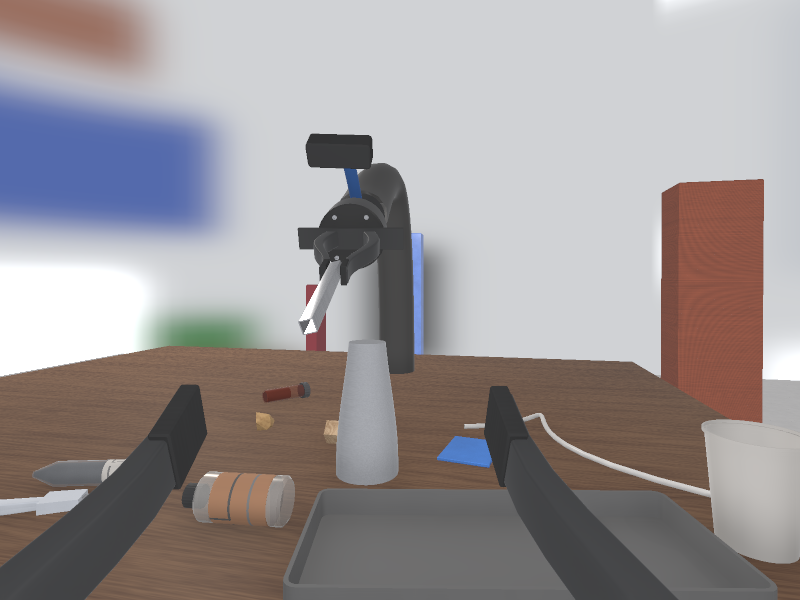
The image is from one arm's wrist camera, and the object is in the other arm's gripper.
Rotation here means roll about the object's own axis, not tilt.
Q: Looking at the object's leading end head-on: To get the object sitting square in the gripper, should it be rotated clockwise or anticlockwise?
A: Clockwise
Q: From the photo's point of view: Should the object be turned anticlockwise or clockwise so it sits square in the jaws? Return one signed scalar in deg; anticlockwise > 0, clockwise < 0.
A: -14
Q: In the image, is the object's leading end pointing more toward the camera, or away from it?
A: Toward
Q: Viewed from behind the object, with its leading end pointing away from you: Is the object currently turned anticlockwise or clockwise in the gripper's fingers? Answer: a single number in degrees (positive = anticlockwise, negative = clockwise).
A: -14
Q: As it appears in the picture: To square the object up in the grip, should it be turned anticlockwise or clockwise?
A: Clockwise
